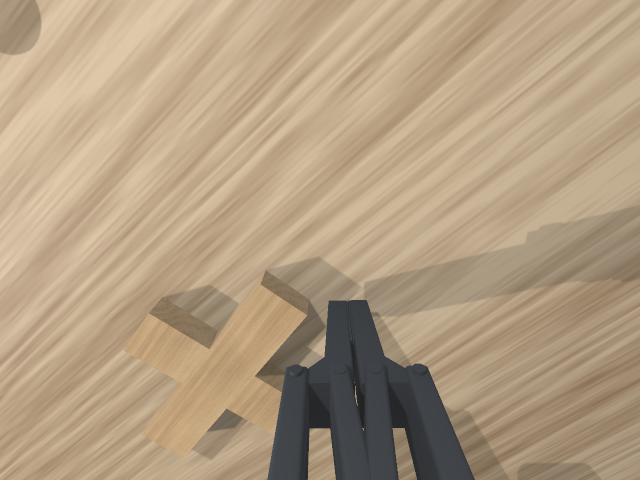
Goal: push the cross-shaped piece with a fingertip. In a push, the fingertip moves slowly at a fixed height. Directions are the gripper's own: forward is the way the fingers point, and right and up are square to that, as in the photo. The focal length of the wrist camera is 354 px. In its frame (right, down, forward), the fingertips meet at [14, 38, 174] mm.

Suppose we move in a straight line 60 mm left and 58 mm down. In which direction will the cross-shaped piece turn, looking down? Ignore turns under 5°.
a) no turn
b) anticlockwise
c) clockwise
c

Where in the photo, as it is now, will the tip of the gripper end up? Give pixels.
[237, 410]
